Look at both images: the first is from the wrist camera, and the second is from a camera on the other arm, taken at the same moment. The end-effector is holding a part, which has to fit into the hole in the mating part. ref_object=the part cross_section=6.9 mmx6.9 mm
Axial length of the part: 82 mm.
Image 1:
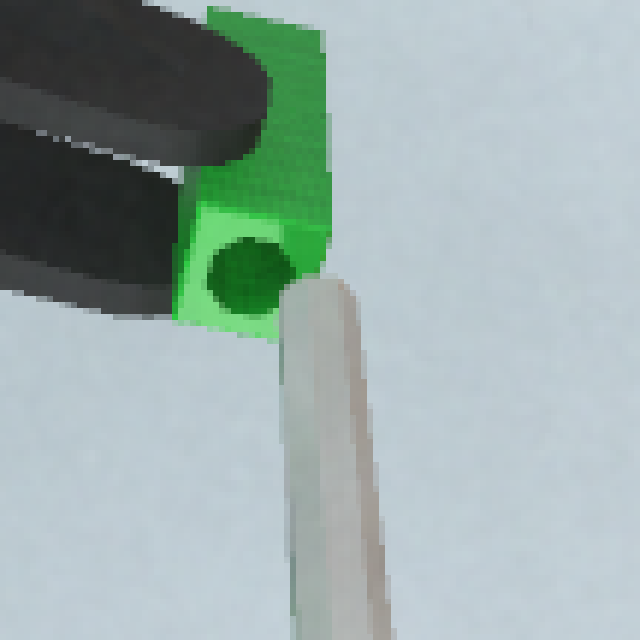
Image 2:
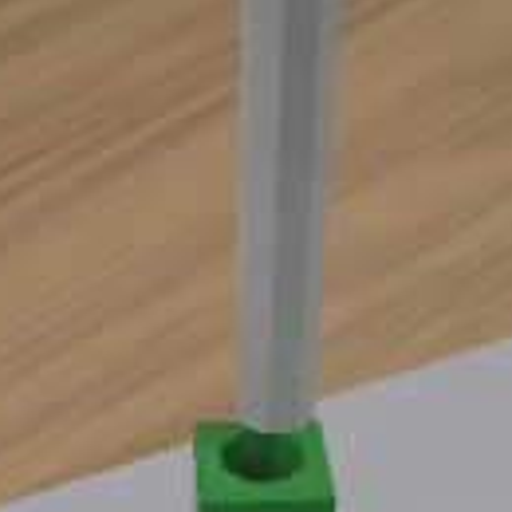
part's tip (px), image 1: (316, 309)
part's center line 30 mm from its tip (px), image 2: (287, 91)
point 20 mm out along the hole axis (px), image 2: (270, 254)
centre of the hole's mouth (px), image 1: (250, 277)
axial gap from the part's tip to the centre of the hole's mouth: 0 mm
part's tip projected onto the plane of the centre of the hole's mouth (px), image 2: (274, 414)
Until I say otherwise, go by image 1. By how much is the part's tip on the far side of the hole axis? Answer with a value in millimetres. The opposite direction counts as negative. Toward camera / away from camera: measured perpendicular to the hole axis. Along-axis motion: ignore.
3
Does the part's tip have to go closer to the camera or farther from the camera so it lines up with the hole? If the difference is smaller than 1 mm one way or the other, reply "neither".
closer
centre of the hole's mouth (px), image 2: (262, 455)
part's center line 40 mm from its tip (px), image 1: (339, 597)
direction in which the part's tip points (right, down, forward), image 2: [0.01, 0.75, 0.66]
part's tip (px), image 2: (274, 412)
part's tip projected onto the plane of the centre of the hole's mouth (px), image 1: (316, 308)
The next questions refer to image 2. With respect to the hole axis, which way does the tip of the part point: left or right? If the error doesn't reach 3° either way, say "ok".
ok
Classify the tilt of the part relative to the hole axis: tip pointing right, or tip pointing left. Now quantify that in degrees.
0°
